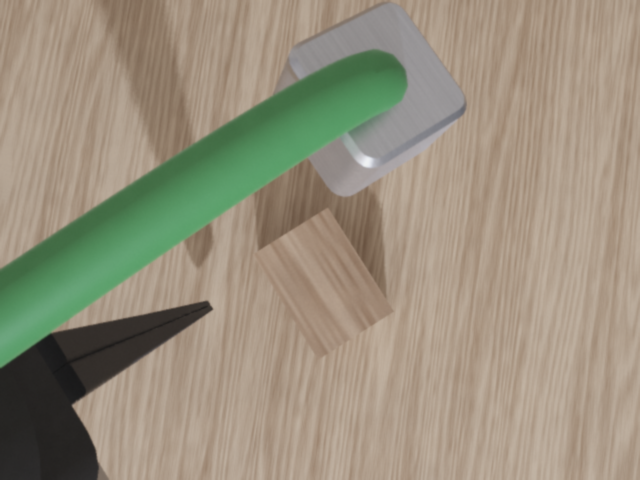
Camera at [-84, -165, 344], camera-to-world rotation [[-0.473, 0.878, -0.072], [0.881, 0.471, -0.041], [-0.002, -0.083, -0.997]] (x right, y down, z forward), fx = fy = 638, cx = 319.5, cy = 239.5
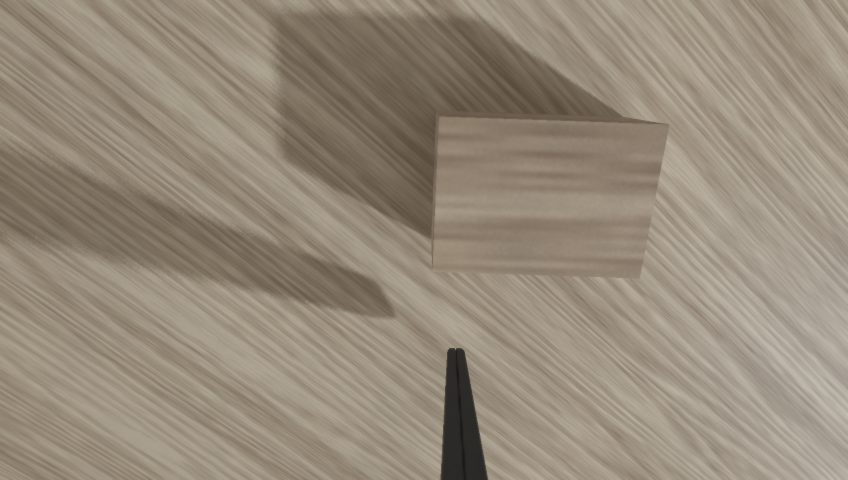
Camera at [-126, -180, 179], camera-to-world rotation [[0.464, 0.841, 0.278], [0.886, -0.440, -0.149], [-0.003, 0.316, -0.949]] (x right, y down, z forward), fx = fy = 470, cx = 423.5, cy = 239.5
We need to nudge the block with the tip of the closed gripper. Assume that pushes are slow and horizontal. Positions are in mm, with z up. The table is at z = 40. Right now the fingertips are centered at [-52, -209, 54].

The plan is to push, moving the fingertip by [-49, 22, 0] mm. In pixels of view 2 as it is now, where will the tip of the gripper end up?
[445, 183]

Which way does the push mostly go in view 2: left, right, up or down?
up

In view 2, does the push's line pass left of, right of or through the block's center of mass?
Left of it

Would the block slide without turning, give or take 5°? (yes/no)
no
